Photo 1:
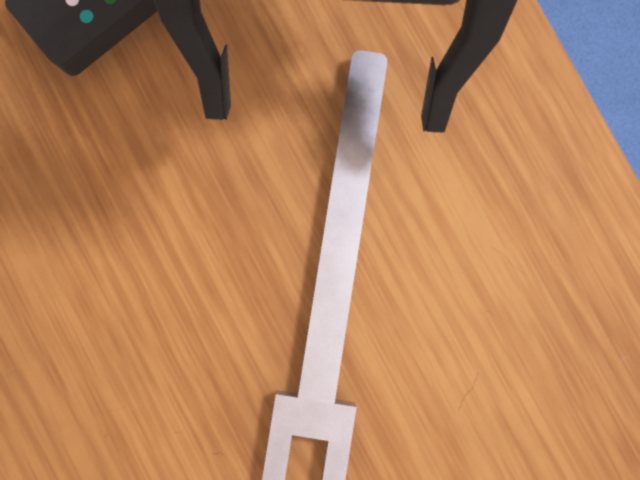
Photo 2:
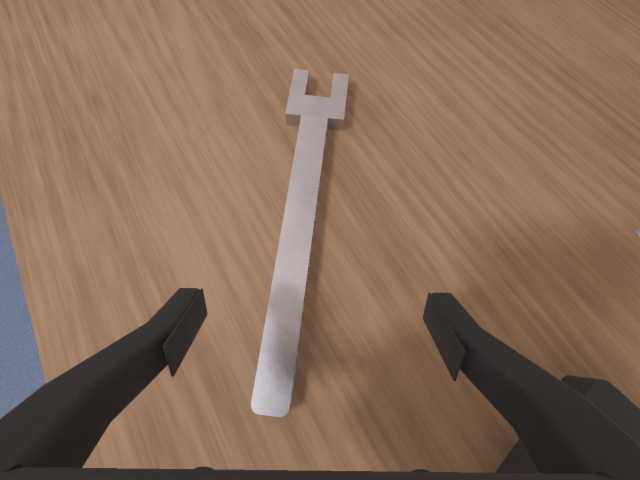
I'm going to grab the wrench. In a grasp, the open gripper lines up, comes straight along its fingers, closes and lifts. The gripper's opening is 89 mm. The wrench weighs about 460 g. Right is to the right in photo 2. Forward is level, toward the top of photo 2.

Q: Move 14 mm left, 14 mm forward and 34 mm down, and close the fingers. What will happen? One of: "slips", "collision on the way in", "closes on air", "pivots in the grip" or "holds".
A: closes on air

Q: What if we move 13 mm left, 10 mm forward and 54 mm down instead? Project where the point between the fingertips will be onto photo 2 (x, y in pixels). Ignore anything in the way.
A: (294, 298)

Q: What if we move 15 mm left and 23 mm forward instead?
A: (282, 250)
